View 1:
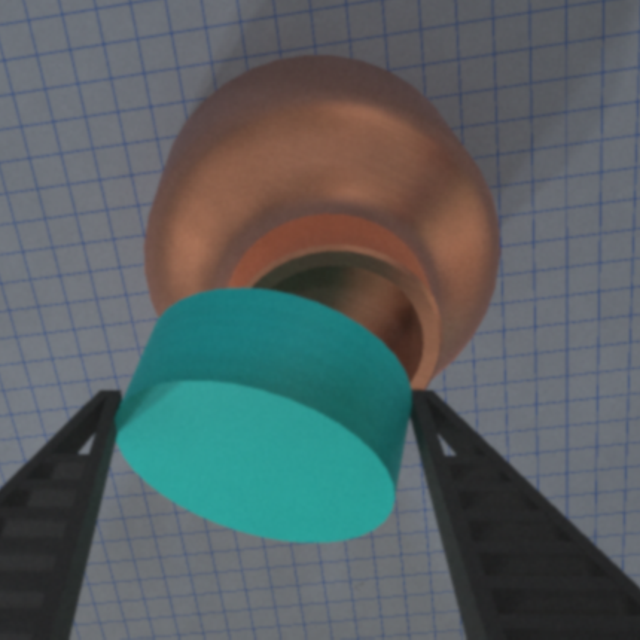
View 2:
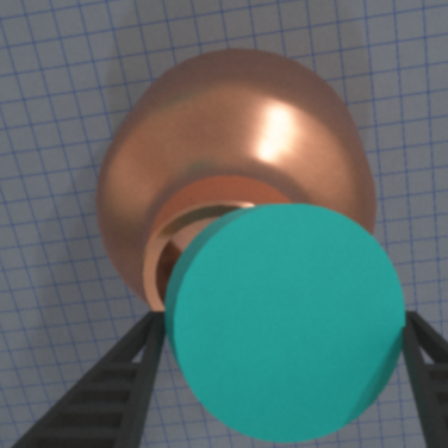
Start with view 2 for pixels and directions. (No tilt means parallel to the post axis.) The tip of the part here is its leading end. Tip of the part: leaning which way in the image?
Left

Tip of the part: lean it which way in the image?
Right

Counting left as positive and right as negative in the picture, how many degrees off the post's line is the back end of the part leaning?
-13°

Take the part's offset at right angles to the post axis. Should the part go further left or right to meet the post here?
left

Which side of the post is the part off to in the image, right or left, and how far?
Right, 10 mm

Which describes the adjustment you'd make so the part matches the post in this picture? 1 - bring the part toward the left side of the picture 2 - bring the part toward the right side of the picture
1

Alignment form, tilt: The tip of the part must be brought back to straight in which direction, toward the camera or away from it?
The tip must be brought back 25° toward the camera.
